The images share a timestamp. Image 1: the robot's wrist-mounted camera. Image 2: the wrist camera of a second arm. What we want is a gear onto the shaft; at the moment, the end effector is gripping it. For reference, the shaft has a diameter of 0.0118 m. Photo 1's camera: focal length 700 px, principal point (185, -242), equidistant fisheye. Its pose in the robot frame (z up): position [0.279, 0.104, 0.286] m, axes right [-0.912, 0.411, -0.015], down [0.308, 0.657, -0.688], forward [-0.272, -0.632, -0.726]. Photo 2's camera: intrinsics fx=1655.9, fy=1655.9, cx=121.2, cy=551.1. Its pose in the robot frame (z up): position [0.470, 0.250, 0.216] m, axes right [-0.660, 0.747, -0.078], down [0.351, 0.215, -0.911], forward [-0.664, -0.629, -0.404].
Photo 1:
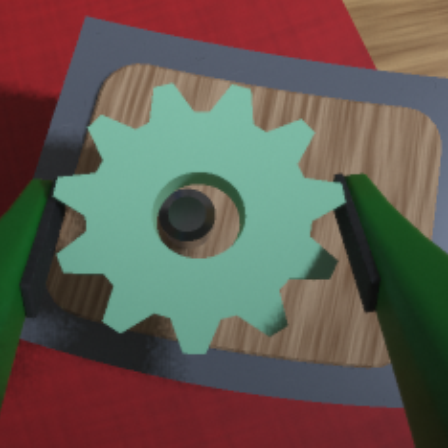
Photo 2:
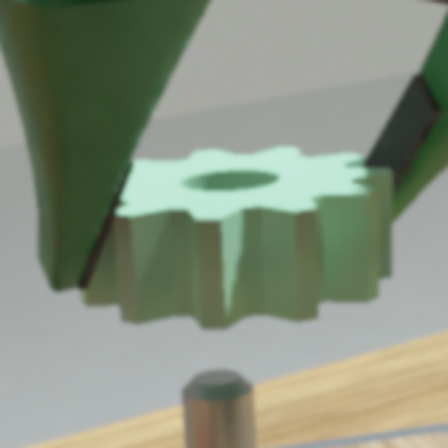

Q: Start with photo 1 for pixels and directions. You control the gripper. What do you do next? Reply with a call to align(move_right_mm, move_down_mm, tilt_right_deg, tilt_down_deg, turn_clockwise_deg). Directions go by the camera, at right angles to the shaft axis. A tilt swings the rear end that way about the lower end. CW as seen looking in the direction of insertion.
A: align(-2.3, -3.4, 0, -1, 0)
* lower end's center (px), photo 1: (198, 222)
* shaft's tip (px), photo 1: (187, 214)
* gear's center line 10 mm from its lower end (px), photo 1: (198, 218)
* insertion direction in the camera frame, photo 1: [0.02, 0.69, 0.73]
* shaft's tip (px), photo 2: (216, 377)
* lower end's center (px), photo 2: (234, 283)
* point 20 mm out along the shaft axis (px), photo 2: (209, 254)
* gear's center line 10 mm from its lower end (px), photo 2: (231, 219)
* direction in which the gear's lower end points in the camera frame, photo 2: [0.07, 0.91, 0.41]
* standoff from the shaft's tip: 15.6 mm
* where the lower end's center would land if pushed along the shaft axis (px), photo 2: (239, 379)
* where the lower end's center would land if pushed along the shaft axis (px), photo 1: (198, 229)

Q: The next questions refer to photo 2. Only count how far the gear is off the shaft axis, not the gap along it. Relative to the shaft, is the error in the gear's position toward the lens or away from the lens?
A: Toward the lens

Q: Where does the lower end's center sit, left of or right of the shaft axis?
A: right
